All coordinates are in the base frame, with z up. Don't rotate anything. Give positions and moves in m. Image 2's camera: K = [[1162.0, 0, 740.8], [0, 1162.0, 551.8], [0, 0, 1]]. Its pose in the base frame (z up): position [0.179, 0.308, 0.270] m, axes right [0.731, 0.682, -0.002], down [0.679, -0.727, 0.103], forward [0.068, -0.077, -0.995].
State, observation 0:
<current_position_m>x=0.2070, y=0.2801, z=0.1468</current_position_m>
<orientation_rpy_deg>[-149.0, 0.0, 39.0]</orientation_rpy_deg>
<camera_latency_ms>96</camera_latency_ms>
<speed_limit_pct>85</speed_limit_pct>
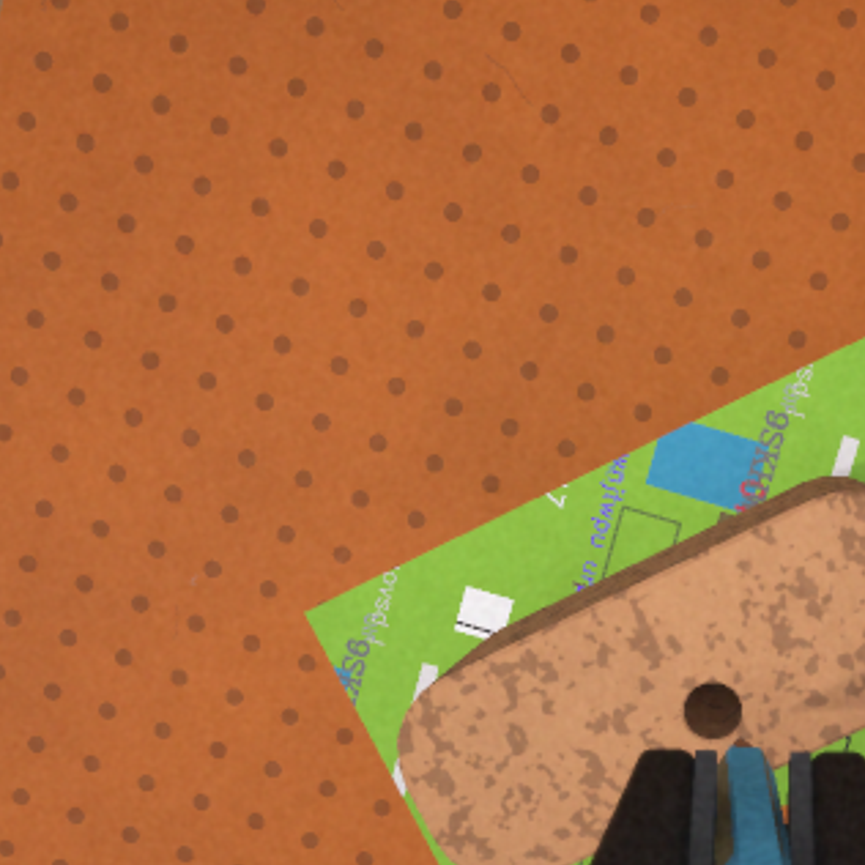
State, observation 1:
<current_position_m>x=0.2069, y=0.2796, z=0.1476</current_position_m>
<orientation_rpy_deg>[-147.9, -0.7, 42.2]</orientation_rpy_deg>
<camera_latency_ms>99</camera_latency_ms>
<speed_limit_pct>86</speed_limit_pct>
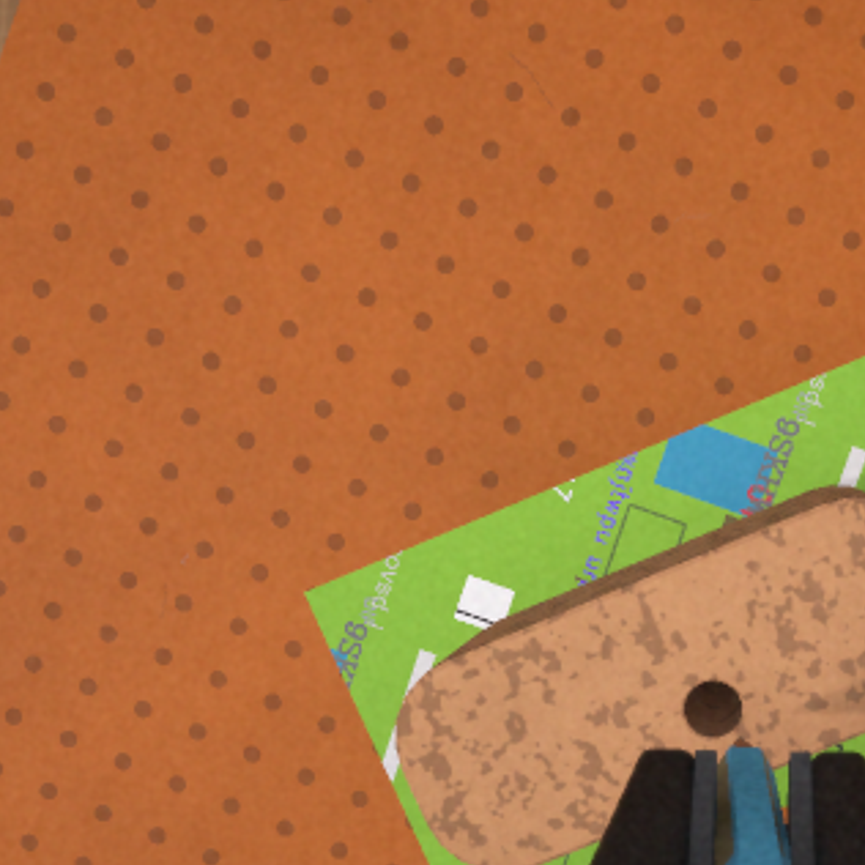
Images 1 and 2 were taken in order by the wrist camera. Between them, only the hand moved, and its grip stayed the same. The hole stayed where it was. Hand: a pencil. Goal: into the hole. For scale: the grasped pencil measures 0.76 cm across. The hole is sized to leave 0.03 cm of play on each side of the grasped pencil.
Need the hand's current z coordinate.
0.1476 m
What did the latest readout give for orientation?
[-147.9, -0.7, 42.2]
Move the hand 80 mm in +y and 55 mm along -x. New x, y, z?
x=0.1519, y=0.3596, z=0.1476
